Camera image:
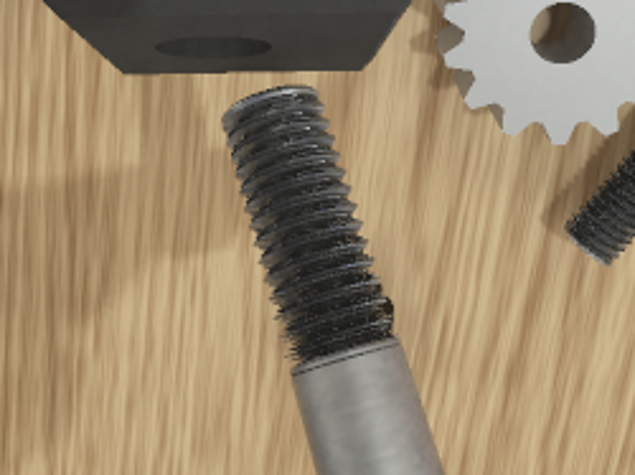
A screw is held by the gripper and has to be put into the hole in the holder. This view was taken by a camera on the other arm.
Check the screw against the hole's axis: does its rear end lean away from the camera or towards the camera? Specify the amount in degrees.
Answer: towards, 13 deg
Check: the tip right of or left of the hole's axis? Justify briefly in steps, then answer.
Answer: Tip at [269, 105], hole at [213, 48]
Gap along the axis ≈ 7.2 mm
Pushed straight in, it lands at [268, 58]
Its miss has a component of 54.9 px right
Scale that way ≈ 6.79 px/mm
Offset = 54.9 / 6.79 = 8.1 mm
So: right
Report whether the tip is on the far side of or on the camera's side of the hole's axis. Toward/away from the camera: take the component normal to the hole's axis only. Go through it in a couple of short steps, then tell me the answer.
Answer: Tip at [269, 105], hole at [213, 48]
Gap along the axis ≈ 7.2 mm
Pushed straight in, it lands at [268, 58]
Its miss has a component of 11.2 px away from the camera
Scale that way ≈ 1.23 px/mm
Offset = 11.2 / 1.23 = 9.1 mm
So: far side
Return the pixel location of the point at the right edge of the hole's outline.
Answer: [272, 47]
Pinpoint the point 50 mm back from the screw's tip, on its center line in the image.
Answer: [378, 468]
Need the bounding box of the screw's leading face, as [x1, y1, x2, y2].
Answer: [223, 84, 315, 125]
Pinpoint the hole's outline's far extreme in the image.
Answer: [215, 58]
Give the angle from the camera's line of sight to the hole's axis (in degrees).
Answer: 79 deg
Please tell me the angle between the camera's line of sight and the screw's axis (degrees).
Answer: 71 deg
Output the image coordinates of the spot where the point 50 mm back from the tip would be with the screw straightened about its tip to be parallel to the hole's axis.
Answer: [277, 467]
